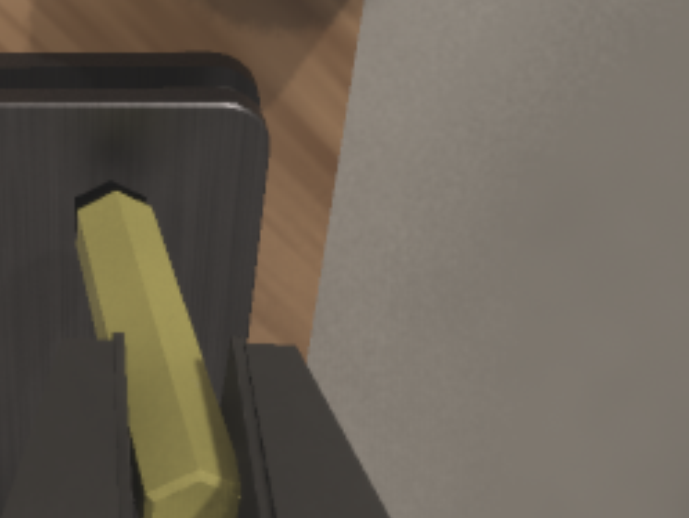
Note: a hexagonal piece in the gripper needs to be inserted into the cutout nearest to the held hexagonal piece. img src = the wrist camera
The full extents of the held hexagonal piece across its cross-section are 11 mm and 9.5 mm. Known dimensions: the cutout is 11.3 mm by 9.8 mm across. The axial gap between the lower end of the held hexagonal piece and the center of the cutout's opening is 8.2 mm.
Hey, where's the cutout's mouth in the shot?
[110, 214]

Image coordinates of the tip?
[112, 224]

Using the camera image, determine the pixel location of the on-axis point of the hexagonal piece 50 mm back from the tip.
[193, 512]

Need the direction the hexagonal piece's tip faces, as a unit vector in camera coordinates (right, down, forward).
[-0.10, -0.57, 0.82]

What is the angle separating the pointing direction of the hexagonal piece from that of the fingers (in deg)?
8°

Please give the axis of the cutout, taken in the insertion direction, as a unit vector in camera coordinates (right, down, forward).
[0.03, -0.61, 0.79]

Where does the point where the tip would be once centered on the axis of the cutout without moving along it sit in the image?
[111, 250]

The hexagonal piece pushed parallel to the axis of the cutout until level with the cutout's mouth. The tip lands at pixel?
[111, 188]

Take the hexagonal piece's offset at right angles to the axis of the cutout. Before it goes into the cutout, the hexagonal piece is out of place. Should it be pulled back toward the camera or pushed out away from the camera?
Pushed out

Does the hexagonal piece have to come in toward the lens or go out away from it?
out

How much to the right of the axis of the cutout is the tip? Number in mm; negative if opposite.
0

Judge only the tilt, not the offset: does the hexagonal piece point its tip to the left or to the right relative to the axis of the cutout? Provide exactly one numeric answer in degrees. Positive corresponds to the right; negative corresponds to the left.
-8

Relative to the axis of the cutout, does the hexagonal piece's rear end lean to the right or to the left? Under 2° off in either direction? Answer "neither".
Right

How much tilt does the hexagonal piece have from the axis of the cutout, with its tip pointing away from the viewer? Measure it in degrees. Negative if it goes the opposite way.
2

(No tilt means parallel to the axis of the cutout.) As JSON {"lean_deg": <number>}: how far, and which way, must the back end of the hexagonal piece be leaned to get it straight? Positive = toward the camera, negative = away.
{"lean_deg": -2}

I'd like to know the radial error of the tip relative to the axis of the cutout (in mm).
4 mm
